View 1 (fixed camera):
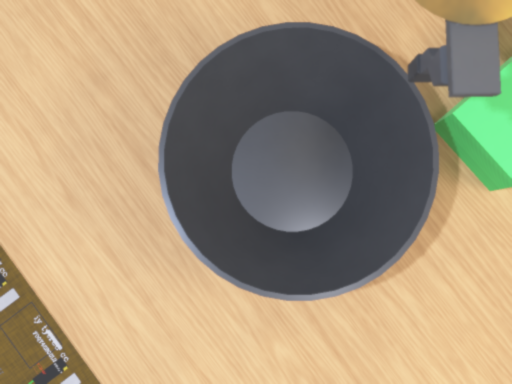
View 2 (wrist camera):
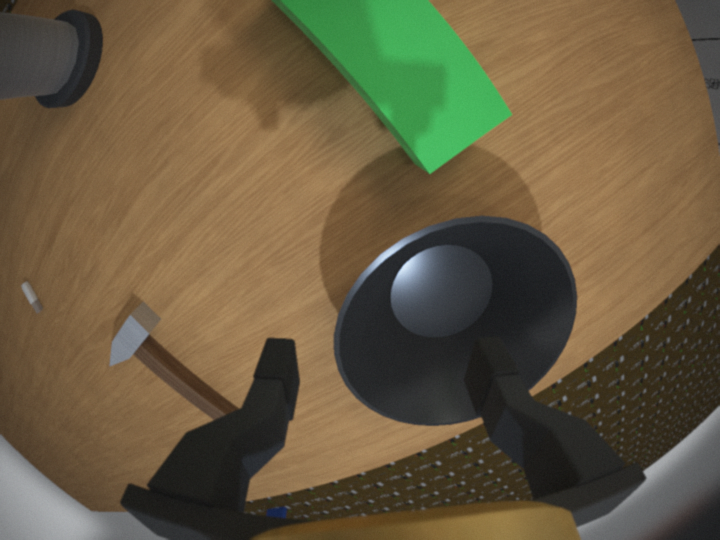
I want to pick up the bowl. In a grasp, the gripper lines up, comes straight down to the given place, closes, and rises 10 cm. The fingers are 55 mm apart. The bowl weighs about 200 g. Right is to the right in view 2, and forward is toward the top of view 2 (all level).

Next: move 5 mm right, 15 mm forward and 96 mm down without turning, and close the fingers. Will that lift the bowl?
No.

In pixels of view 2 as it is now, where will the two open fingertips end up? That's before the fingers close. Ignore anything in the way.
(331, 224) and (429, 226)

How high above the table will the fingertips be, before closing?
51 mm

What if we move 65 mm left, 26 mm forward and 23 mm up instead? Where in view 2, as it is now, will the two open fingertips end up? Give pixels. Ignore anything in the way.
(66, 323) and (225, 343)

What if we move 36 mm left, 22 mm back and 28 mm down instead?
(232, 353) and (356, 359)

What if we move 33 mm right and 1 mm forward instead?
(401, 359) and (551, 350)

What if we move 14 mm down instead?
(303, 335) and (457, 335)
